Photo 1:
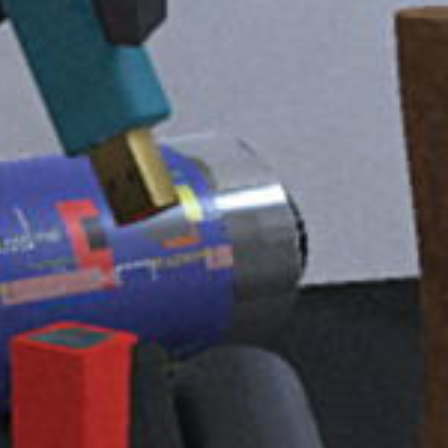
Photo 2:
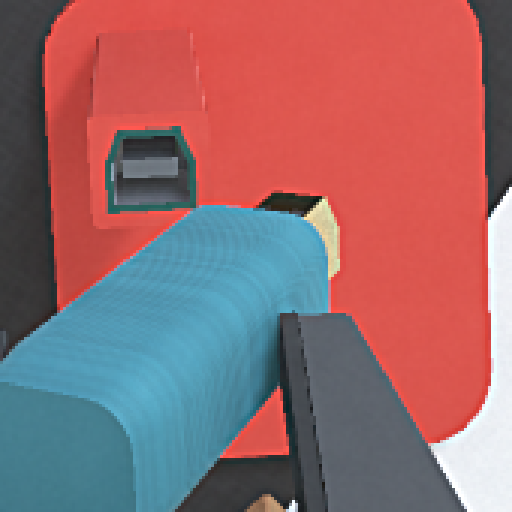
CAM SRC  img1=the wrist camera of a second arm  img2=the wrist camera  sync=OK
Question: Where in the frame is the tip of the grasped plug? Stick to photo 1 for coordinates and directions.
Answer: (152, 214)
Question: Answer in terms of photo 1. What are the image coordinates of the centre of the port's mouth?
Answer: (73, 337)
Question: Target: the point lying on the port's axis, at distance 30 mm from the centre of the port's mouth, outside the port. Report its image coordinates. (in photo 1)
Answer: (69, 137)
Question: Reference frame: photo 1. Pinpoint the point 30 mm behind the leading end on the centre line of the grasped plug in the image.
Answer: (72, 23)
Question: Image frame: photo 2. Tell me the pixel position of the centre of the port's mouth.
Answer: (150, 169)
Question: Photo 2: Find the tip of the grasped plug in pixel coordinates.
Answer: (302, 227)
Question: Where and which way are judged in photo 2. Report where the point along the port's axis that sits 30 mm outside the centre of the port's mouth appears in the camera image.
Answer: (154, 269)
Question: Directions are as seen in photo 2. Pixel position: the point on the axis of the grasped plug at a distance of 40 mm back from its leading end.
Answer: (114, 406)
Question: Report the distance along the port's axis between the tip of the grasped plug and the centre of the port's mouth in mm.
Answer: 20.3 mm
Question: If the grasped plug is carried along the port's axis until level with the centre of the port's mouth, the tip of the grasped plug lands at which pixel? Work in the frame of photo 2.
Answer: (280, 165)
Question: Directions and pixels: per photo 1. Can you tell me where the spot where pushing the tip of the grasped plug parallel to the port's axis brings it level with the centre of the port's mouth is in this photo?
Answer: (154, 354)
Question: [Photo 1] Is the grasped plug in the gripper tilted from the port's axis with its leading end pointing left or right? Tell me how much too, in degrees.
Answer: Right, 21.7°
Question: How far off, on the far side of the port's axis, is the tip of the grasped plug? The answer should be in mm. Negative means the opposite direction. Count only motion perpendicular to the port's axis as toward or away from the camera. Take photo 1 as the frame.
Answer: -9.6
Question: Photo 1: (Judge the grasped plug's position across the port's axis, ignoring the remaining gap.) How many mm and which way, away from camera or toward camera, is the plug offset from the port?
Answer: 9.6 mm toward the camera.
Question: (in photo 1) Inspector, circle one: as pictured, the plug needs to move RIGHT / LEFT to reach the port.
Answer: Left
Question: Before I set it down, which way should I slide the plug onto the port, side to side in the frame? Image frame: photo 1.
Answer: Left
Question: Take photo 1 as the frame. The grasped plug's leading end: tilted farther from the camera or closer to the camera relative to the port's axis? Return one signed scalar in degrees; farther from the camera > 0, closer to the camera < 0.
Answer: -18.0
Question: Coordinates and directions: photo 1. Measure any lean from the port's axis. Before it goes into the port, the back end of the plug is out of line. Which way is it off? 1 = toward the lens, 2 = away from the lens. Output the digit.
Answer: 2
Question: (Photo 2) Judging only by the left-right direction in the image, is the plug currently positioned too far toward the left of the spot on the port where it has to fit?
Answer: No
